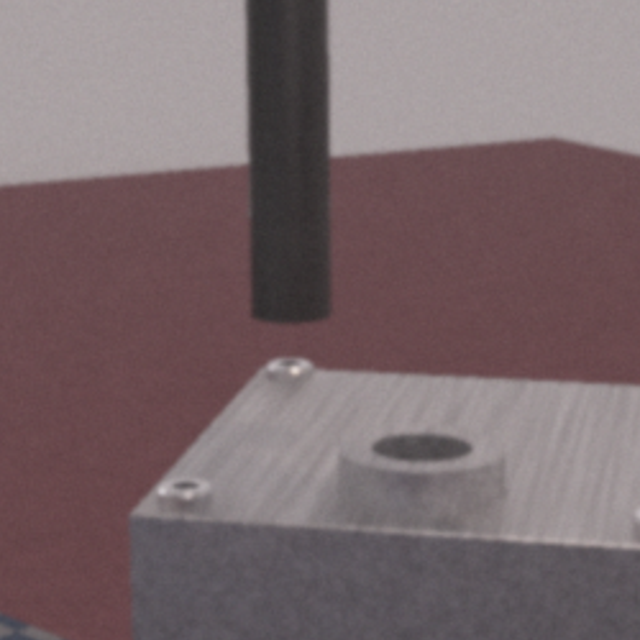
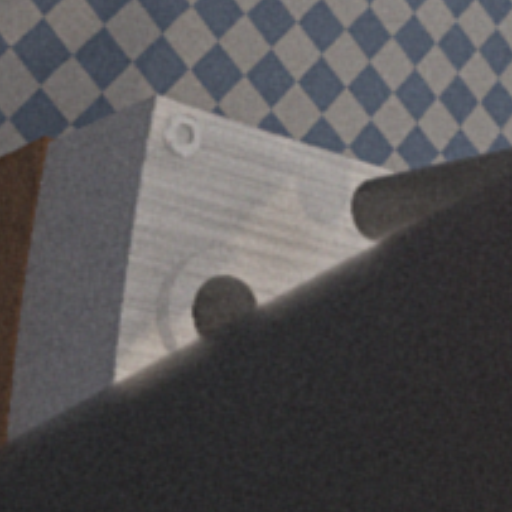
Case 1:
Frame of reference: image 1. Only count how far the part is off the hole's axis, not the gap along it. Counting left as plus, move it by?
-16.7 mm

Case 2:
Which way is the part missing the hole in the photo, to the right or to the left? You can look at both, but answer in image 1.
It's missing it to the left.

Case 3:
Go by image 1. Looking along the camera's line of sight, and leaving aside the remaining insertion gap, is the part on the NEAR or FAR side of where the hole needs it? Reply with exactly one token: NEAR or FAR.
FAR
